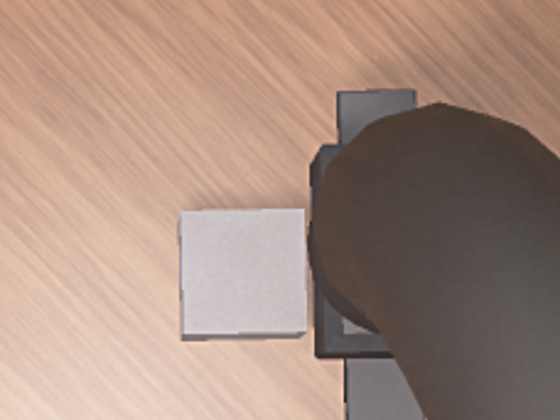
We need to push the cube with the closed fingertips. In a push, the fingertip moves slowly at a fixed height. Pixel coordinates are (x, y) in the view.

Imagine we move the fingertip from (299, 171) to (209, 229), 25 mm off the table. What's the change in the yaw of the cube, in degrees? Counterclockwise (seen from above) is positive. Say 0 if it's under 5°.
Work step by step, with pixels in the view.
In the view, it goes mostly left.
The center of mass is at (241, 276).
The push's line passes above the center of mass.
Pushing left, above the center of mass, turns it counterclockwise.
Answer: 15
